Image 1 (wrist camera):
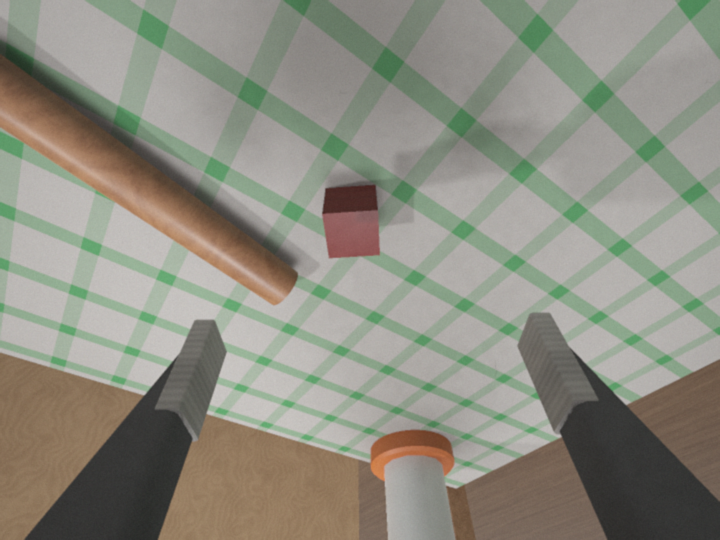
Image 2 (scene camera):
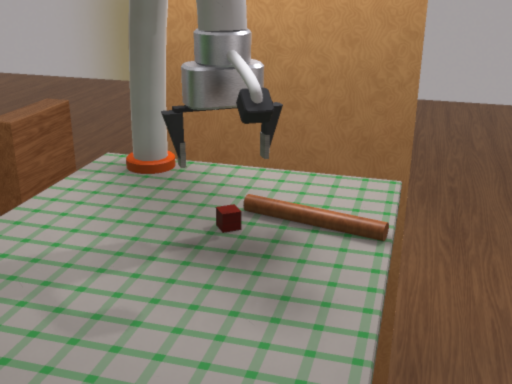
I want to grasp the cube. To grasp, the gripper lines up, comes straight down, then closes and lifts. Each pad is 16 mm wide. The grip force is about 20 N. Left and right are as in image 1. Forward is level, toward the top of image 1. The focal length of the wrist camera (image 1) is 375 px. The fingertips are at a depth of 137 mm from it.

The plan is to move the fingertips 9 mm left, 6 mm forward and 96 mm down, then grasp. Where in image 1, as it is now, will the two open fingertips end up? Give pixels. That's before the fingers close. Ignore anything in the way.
(250, 195) and (449, 191)

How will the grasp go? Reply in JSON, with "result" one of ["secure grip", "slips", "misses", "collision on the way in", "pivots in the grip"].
{"result": "secure grip"}

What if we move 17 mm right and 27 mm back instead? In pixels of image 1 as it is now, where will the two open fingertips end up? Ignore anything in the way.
(278, 379) and (545, 374)

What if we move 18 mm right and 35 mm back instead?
(283, 390) and (541, 384)
